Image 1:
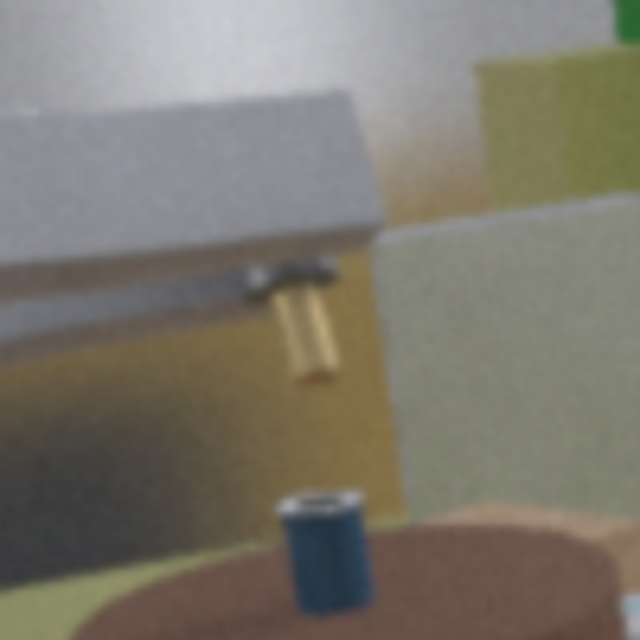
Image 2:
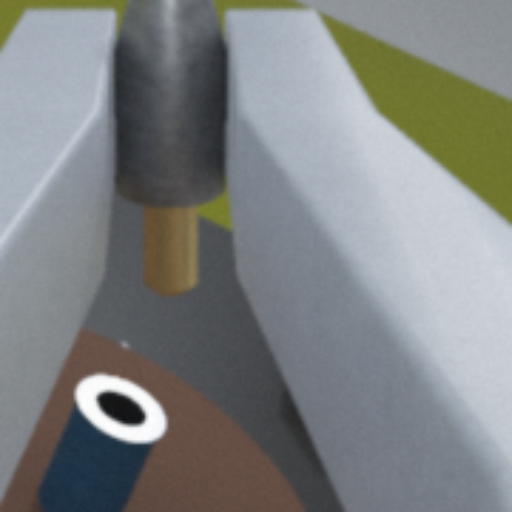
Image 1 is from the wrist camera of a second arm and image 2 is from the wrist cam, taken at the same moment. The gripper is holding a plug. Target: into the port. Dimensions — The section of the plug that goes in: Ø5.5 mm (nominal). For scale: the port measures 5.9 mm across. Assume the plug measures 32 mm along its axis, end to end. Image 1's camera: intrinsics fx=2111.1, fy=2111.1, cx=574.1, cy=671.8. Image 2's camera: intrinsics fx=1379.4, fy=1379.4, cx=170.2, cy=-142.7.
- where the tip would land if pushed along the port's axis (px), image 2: (122, 397)
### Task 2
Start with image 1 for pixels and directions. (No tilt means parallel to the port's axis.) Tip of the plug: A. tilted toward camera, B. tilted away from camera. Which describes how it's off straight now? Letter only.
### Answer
A
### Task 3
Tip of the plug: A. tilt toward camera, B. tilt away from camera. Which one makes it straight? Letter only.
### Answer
B
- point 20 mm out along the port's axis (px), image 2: (195, 240)
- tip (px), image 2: (170, 287)
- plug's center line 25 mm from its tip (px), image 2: (170, 50)
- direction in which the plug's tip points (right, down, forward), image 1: [0.28, 0.96, -0.04]
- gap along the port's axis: 13.4 mm
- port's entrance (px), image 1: (320, 502)
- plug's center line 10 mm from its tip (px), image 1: (294, 296)
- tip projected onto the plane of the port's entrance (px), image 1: (337, 498)
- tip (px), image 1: (318, 382)
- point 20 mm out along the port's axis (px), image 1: (292, 326)
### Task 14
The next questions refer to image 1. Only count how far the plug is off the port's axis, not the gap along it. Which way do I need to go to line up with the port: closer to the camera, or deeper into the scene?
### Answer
Closer to the camera.
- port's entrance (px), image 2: (121, 408)
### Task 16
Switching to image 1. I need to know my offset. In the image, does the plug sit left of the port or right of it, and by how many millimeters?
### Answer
Right of it, 1.9 mm
